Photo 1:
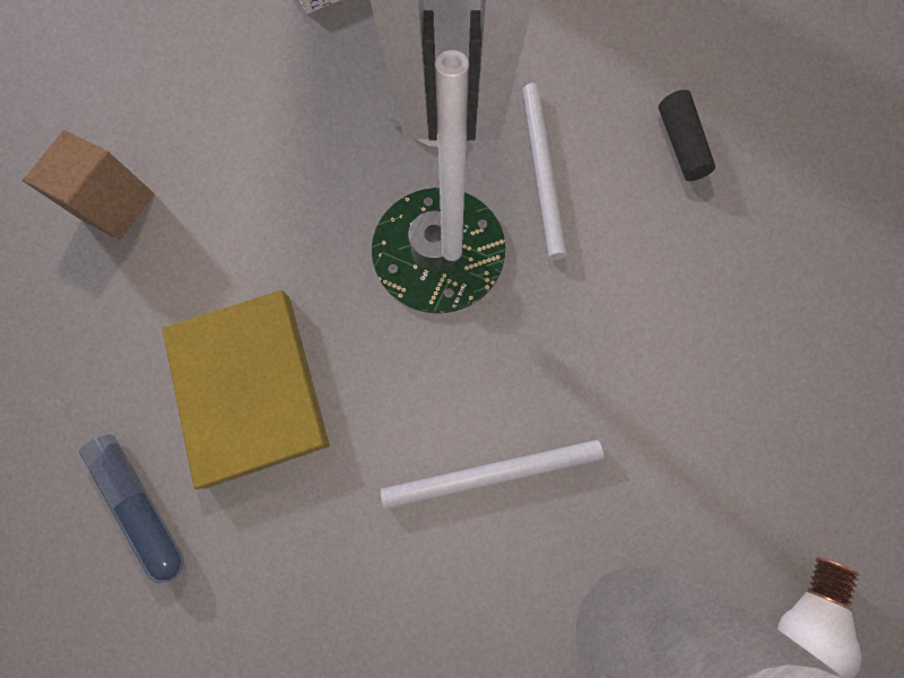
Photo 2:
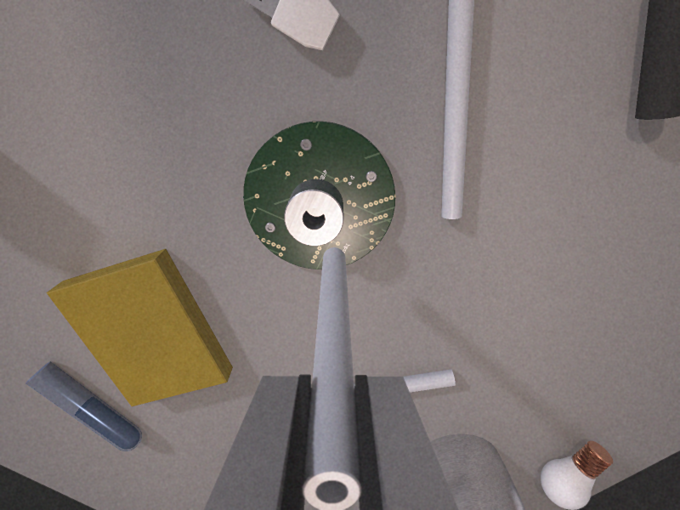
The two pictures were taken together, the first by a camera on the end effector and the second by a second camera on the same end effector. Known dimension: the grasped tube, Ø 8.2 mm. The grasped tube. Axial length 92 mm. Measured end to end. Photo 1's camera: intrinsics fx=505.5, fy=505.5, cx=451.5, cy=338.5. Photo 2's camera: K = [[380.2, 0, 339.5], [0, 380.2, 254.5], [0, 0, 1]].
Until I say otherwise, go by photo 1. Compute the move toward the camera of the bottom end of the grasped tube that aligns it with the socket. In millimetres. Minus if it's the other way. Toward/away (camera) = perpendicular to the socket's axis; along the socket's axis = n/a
-12.6
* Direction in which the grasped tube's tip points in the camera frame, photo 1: [0.00, 0.33, 0.94]
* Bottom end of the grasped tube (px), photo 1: (451, 251)
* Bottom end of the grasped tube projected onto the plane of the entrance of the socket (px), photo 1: (452, 259)
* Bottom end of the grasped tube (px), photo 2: (334, 257)
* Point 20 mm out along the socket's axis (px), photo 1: (431, 210)
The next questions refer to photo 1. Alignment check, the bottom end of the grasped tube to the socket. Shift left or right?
Left
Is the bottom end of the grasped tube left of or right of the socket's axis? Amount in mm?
7.0 mm right
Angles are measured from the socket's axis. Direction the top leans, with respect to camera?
Away from the camera.
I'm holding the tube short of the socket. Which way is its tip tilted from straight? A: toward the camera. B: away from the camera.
A
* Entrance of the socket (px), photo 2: (313, 219)
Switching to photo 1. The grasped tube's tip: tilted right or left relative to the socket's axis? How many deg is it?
1° left
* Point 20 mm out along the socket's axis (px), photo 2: (309, 240)
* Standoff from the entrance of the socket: 7.8 mm
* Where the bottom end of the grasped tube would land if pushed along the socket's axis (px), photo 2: (334, 249)
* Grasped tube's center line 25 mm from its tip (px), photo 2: (333, 287)
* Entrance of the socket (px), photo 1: (434, 233)
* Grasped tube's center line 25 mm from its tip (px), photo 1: (451, 218)
